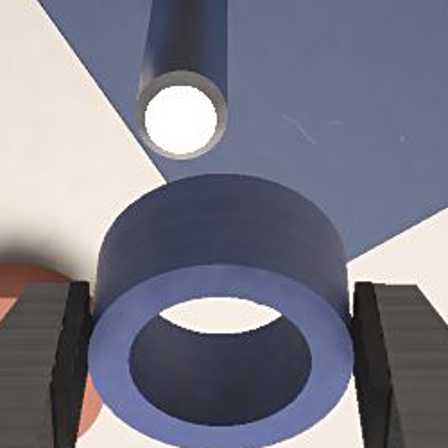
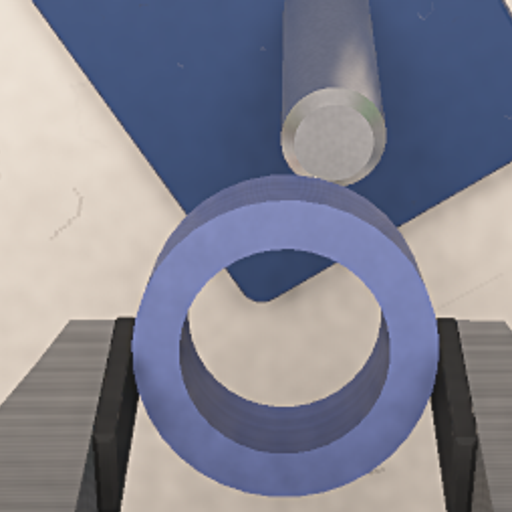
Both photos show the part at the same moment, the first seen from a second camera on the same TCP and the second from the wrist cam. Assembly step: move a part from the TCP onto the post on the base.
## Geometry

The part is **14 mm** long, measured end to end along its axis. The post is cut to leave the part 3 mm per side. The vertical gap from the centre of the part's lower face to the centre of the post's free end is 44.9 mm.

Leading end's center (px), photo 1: (220, 272)
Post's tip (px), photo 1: (180, 120)
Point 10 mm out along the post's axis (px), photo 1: (178, 148)
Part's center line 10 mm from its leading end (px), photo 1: (220, 335)
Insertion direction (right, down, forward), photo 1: [0.08, -0.56, 0.82]
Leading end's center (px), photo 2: (284, 314)
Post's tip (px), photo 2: (333, 143)
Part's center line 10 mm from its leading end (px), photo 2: (284, 341)
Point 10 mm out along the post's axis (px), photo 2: (335, 175)
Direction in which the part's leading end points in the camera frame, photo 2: [0.09, -0.35, 0.93]
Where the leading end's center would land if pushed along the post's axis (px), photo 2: (286, 142)
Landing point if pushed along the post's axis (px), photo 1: (222, 120)
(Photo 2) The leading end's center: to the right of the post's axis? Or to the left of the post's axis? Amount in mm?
Left, 5.7 mm
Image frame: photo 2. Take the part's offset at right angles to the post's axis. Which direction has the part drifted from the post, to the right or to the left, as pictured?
It has drifted to the left.
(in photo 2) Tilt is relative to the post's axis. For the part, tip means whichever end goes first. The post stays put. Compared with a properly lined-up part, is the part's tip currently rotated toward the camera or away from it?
The tip is rotated 14° away from the camera.
